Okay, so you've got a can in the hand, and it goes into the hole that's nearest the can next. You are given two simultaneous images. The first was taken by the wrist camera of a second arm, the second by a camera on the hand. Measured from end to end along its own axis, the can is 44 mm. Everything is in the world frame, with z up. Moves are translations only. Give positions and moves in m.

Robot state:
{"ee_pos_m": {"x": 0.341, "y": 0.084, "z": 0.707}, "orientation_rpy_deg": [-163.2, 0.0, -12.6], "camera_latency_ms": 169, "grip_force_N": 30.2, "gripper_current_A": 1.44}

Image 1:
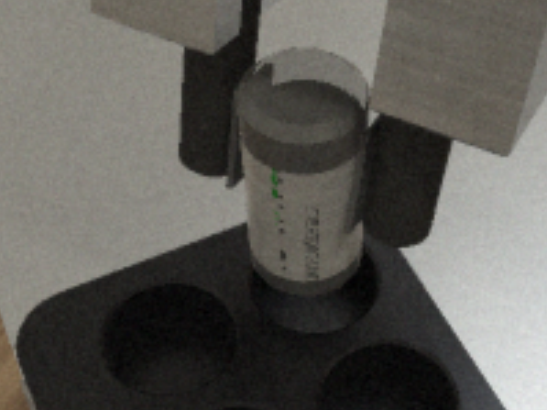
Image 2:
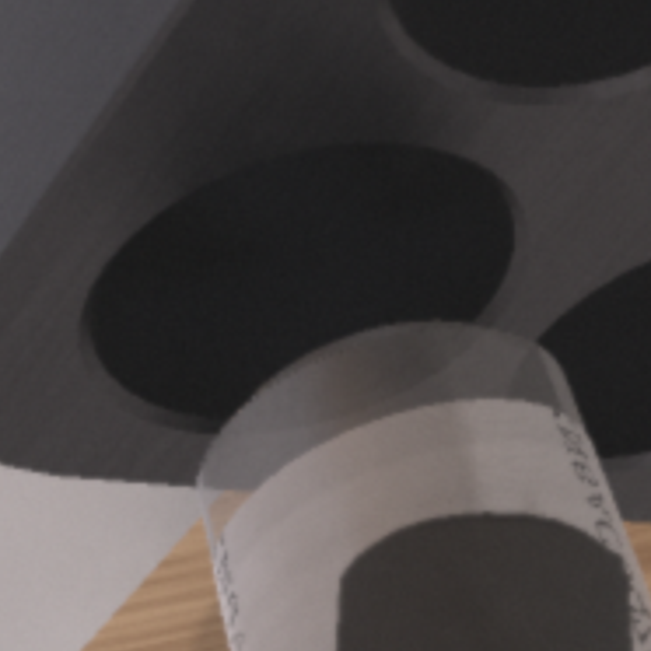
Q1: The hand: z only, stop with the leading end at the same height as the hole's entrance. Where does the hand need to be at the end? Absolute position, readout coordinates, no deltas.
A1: {"x": 0.341, "y": 0.084, "z": 0.699}
